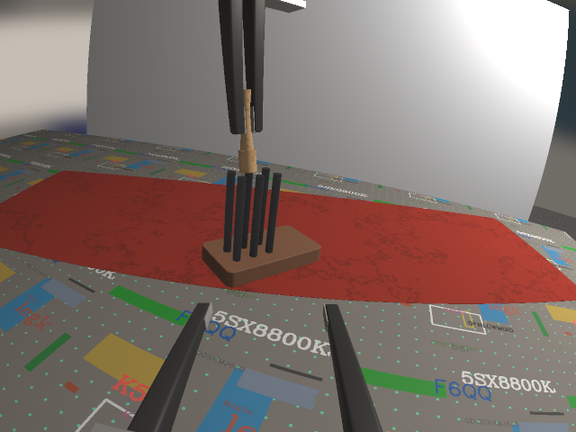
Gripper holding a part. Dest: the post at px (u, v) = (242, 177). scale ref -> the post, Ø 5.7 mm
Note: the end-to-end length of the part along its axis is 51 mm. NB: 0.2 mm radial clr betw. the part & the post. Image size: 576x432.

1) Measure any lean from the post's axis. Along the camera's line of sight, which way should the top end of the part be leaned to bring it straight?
Toward the camera
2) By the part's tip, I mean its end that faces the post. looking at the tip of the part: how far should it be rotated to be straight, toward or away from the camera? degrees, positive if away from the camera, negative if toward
+6°
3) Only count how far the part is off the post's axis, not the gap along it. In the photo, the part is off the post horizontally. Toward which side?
The right side
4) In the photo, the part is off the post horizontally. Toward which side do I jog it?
The left side
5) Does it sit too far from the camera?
Yes.
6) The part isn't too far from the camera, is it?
Yes, it is.
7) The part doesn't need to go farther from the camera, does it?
No, it doesn't.
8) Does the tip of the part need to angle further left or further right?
Further left
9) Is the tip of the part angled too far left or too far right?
Too far right
